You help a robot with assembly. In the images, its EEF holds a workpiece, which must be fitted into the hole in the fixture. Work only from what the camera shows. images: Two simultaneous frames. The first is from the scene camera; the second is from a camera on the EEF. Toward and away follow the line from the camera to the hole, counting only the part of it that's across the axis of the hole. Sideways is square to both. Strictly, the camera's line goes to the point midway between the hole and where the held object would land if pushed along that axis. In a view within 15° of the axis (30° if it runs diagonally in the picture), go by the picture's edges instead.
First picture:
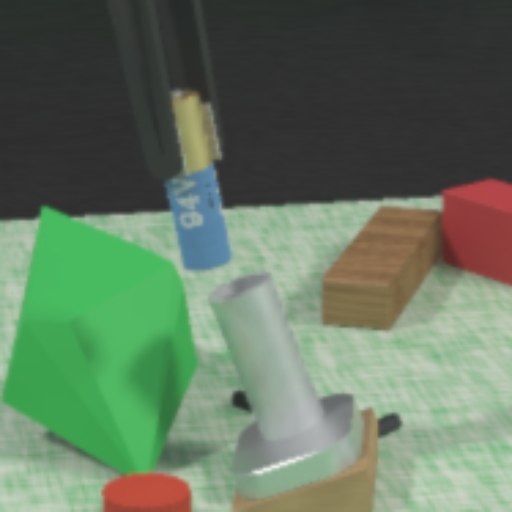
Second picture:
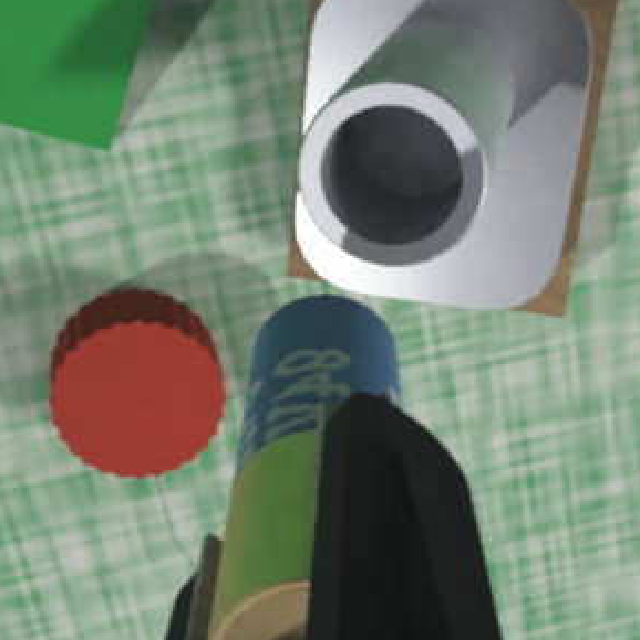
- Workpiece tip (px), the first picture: [207, 263]
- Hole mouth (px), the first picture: [238, 285]
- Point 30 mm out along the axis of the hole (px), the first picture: [202, 193]
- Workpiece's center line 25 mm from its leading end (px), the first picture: [191, 180]
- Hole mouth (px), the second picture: [390, 176]
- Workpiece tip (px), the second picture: [325, 359]
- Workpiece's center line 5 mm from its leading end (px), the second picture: [324, 381]
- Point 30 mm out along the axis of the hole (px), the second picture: [338, 265]
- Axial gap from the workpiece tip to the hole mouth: 14 mm
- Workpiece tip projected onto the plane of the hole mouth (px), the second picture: [348, 313]
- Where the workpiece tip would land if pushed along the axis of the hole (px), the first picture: [224, 305]
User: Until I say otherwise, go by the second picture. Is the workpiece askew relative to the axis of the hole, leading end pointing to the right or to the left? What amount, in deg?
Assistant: 10° left
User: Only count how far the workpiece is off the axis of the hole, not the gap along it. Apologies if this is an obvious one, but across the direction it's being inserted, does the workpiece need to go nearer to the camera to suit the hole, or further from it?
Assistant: nearer
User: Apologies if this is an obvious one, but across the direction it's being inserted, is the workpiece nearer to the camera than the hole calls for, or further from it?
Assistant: further
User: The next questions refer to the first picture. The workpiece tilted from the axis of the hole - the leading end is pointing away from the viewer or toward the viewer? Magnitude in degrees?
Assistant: 3° away
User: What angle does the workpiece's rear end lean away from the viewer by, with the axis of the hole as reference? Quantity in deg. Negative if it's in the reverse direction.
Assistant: -3
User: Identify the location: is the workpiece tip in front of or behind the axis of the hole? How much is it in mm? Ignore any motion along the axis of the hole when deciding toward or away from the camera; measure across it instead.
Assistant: 15 mm in front
